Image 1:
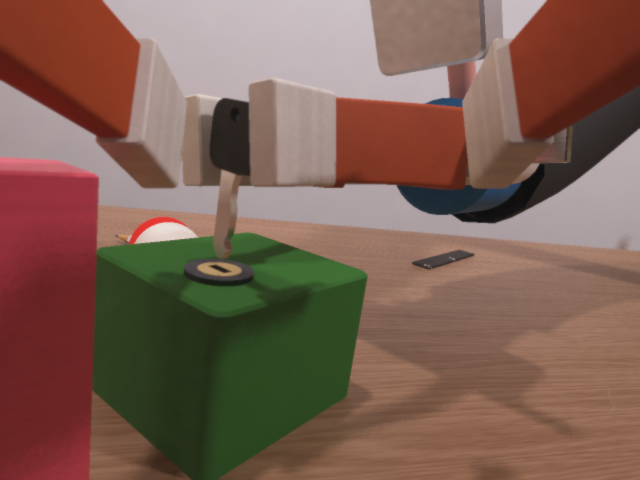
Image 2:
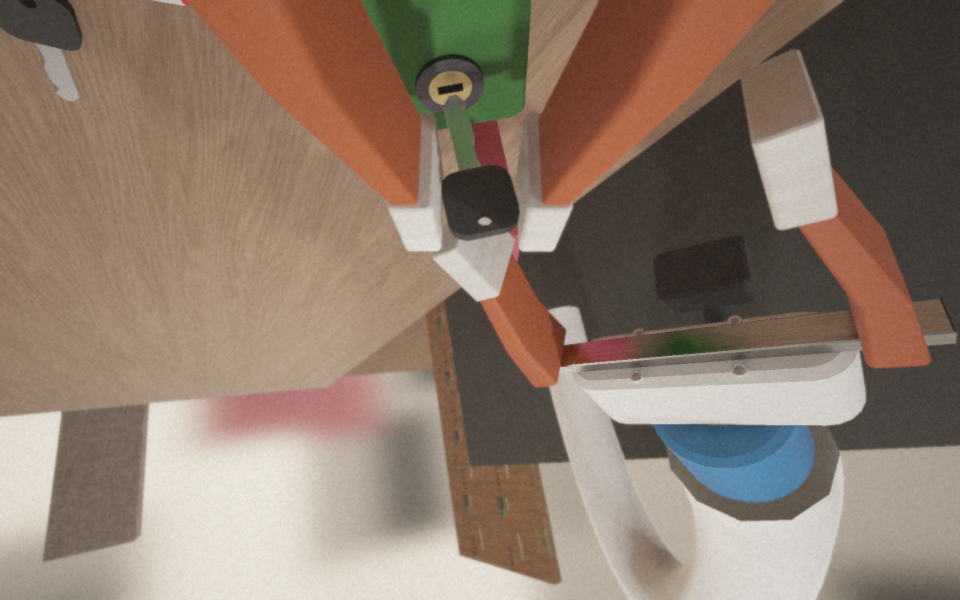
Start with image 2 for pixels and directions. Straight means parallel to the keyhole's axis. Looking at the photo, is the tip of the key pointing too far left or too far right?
It's pointing too far left.
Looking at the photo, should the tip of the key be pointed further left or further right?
It should be pointed further right.
